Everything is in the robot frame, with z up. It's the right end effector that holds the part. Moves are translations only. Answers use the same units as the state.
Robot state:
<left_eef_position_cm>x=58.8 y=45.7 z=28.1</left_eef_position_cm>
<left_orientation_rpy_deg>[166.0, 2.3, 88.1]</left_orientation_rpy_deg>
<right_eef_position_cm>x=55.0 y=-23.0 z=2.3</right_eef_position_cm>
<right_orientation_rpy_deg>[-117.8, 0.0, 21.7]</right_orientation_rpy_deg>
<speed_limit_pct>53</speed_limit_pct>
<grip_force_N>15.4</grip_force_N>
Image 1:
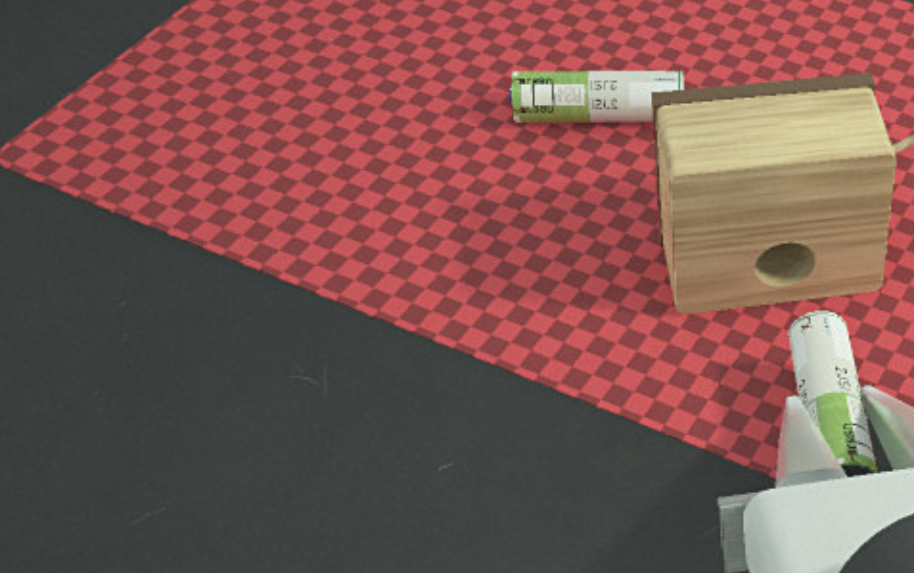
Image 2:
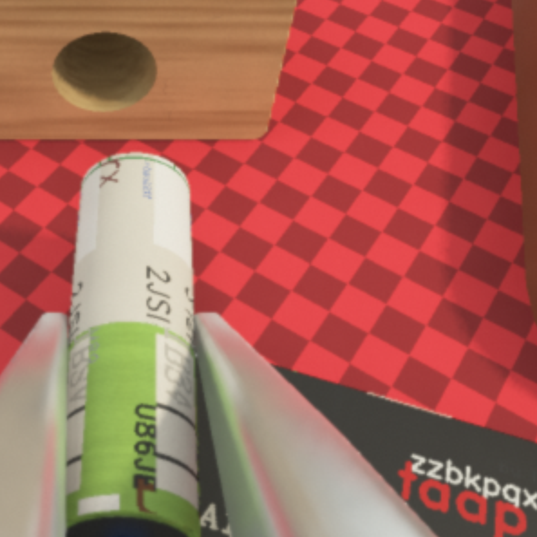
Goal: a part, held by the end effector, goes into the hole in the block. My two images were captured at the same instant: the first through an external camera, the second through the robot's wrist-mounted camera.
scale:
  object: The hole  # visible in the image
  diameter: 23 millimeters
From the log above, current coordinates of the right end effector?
x=55.0 y=-23.0 z=2.3
